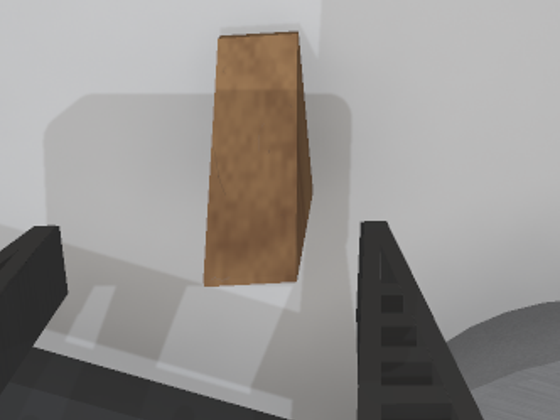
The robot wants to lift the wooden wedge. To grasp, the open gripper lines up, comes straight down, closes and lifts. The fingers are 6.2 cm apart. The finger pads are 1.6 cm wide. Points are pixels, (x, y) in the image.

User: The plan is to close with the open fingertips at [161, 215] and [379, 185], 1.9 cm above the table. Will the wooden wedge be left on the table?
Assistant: No
